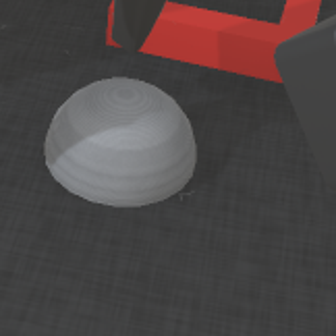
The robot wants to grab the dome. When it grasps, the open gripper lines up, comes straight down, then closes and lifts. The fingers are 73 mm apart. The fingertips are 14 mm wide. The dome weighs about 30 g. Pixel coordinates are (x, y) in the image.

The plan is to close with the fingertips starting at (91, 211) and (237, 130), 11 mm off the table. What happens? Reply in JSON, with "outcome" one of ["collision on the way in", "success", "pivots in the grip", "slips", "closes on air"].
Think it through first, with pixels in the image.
Way in: clear.
The fingers overlap it by 11 mm from their tips.
They meet a corner or a slope.
That's too steep for friction to hold.
Answer: {"outcome": "slips"}
